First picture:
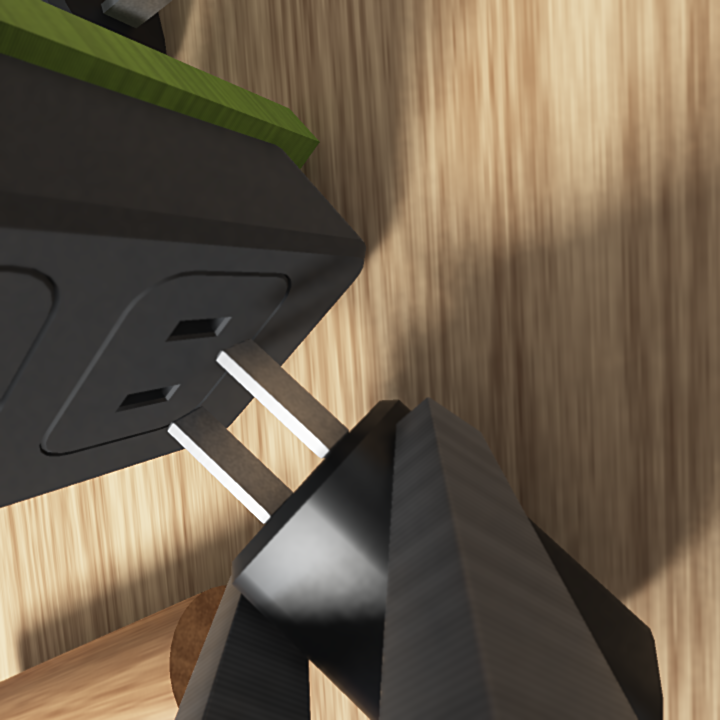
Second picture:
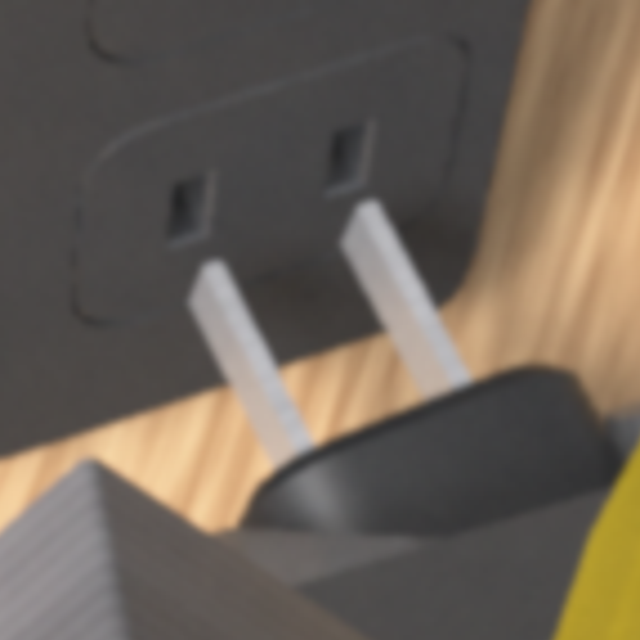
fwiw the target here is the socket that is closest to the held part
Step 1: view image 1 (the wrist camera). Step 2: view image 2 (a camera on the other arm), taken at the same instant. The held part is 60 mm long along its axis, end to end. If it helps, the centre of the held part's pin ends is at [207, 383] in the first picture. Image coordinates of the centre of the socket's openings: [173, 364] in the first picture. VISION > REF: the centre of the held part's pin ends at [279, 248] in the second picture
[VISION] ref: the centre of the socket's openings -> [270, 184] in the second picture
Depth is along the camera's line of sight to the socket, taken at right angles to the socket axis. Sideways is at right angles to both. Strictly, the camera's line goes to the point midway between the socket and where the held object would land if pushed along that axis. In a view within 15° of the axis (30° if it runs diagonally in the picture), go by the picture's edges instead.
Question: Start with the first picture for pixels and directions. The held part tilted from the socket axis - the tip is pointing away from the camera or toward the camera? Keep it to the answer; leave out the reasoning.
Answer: Toward
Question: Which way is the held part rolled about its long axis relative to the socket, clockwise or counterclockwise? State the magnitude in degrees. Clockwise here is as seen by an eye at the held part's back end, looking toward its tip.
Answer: 0°
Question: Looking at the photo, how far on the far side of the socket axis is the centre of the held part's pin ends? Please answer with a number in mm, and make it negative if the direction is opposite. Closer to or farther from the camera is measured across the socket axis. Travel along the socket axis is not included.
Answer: 3
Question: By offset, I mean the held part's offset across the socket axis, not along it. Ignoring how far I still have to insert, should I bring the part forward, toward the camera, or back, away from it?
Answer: I should bring it forward.
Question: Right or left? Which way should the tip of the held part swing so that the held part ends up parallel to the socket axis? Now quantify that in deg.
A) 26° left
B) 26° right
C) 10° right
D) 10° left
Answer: C
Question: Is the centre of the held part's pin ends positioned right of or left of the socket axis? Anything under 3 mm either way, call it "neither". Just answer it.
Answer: neither
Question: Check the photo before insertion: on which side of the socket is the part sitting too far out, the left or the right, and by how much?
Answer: The right, 2 mm
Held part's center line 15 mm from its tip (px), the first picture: [294, 465]
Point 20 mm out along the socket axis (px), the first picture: [268, 498]
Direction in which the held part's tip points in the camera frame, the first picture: [-0.74, -0.67, 0.09]
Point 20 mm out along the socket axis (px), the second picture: [390, 400]
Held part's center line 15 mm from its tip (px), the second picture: [372, 425]
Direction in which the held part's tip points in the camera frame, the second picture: [-0.39, -0.84, 0.38]
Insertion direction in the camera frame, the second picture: [-0.34, -0.75, 0.57]
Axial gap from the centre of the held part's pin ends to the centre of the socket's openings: 3 mm
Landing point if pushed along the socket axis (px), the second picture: [261, 214]
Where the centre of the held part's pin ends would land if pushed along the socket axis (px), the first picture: [193, 363]
